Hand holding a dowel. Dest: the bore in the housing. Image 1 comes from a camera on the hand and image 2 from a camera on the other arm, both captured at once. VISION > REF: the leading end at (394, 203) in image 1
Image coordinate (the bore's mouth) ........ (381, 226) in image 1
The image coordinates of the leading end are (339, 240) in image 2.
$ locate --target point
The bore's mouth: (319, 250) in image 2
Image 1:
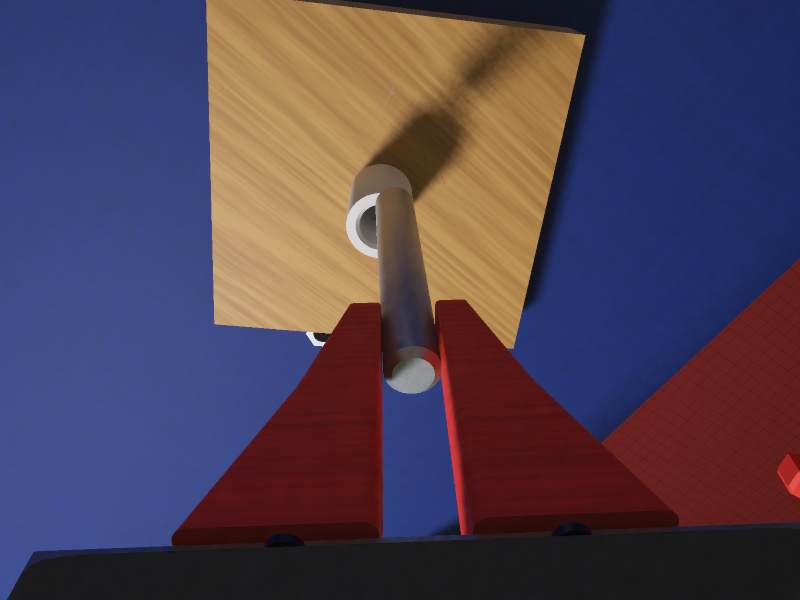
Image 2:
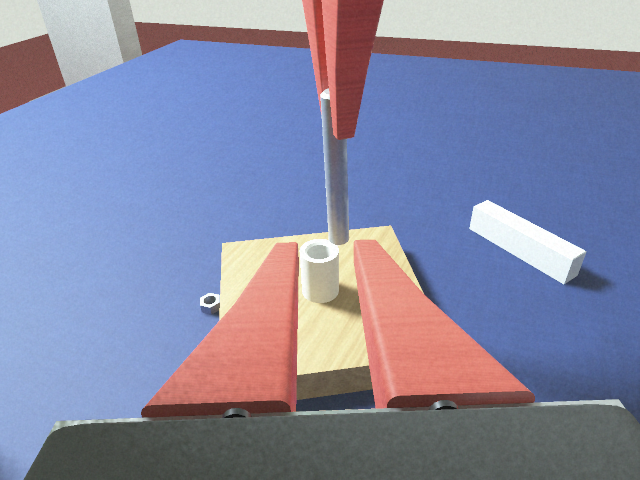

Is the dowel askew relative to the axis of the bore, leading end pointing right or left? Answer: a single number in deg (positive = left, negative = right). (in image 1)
+1
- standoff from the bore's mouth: 7.8 mm
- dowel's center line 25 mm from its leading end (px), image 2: (337, 205)
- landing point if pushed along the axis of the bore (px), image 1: (393, 194)
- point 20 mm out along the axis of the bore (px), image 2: (318, 222)
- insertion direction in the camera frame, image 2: [0.02, 0.81, 0.58]
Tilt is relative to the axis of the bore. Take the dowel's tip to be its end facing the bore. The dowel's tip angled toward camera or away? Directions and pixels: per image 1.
toward
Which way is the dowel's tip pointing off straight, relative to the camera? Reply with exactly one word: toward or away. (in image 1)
toward
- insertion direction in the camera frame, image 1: [-0.02, -0.48, 0.88]
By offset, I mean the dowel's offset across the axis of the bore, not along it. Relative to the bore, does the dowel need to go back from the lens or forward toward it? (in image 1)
Back from the lens, 11.0 mm.
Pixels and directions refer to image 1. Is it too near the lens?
Yes
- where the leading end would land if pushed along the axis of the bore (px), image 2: (339, 251)
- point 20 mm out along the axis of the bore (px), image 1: (381, 251)
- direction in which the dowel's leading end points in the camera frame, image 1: [-0.05, -0.51, 0.86]
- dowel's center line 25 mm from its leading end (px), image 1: (397, 237)
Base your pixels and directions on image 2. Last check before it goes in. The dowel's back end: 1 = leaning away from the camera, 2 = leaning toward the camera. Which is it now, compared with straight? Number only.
2
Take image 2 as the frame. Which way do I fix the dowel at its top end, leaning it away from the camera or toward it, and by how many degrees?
Away from the camera, 2°
